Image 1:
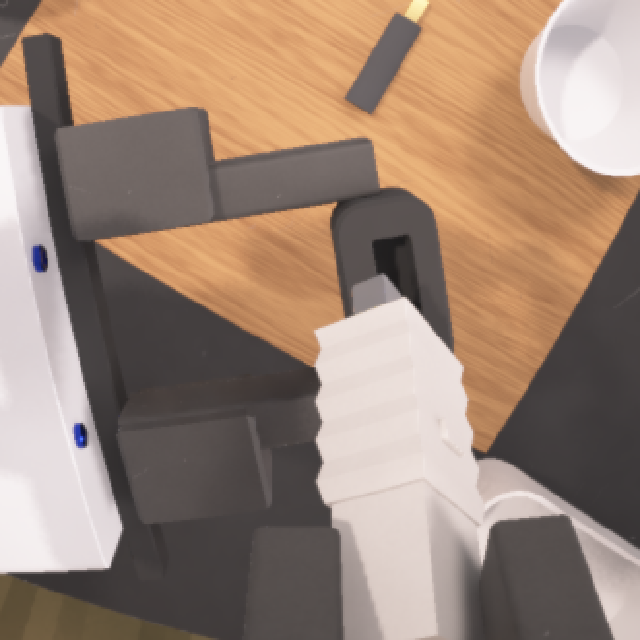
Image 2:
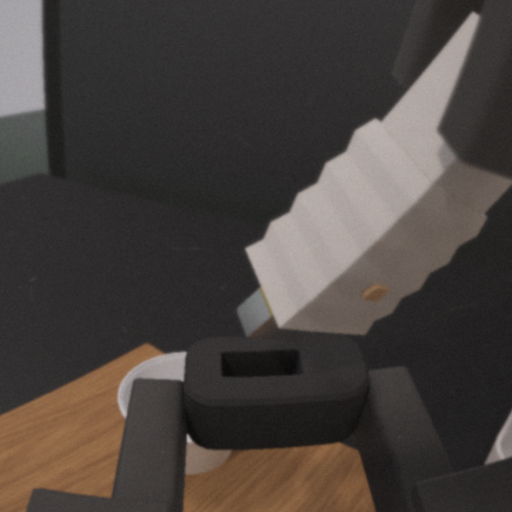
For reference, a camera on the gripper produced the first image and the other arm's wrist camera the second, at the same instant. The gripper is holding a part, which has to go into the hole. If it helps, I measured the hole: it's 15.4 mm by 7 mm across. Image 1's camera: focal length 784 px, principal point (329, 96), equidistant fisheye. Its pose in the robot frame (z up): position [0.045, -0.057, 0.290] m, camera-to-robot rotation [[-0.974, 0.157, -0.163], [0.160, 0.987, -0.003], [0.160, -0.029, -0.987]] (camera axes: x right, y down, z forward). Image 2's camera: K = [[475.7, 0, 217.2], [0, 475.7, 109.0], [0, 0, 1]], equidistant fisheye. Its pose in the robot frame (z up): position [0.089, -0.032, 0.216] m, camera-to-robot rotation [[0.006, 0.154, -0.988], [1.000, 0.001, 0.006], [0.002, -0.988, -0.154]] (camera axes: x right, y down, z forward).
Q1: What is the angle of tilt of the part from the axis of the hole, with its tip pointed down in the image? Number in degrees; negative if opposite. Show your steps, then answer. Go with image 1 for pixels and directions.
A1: Tip at (387, 302)
50 mm back along its center line: (413, 595)
If it were straight, that would be at (445, 417)
The difference has a component of 216.8 px down in the image
At about 7.27 px/mm, that's 216.8 / 7.27 = 29.8 mm
Its rear end leans asin(29.8 / 50) = 37° that way, so its tip points up in the image
Final answer: -37

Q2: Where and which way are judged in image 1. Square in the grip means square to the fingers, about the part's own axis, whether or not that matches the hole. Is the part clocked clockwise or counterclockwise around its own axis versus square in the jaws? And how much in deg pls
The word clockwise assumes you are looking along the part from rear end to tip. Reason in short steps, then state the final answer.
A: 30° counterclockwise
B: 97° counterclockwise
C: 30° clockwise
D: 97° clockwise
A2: Across its tip, its midline runs from (372, 307) to (402, 296)
Square in the fingers, that would run from (370, 302) to (403, 301)
So it's rolled about 30° counterclockwise
Final answer: A

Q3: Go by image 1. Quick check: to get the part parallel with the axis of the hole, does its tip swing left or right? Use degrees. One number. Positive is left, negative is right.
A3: 1

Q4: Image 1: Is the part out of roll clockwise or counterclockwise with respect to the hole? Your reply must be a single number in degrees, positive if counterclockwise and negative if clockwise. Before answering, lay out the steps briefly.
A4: Across its tip, its midline runs from (372, 307) to (402, 296)
Matched to the hole, that would run from (370, 304) to (403, 300)
So it's rolled about 22° counterclockwise
Final answer: 22

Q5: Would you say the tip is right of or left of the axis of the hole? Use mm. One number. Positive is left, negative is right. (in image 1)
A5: 3.3

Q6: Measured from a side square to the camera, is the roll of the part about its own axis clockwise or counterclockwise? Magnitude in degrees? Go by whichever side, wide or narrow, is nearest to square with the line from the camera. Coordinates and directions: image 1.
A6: Counterclockwise, 23°

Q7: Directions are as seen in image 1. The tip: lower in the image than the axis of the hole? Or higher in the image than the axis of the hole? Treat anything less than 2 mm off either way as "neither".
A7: neither

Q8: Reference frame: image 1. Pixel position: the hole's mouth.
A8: (397, 278)

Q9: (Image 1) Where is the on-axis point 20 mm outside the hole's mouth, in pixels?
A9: (414, 306)

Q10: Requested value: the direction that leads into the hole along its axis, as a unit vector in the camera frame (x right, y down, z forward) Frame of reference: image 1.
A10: [-0.05, 0.01, 1.00]

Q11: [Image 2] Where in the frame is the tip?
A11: (270, 327)

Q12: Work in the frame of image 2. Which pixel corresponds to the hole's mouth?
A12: (261, 363)

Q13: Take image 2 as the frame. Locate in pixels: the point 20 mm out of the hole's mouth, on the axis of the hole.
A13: (267, 282)

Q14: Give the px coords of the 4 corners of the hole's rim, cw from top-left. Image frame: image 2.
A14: (221, 351), (298, 349), (303, 373), (221, 376)

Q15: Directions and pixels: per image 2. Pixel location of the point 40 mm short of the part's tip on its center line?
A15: (443, 162)

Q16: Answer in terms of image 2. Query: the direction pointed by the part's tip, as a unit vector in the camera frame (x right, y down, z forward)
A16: [-0.59, 0.75, 0.32]

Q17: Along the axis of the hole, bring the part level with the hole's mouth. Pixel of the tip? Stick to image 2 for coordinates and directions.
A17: (266, 375)

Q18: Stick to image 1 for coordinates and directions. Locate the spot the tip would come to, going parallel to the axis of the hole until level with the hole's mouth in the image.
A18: (378, 285)
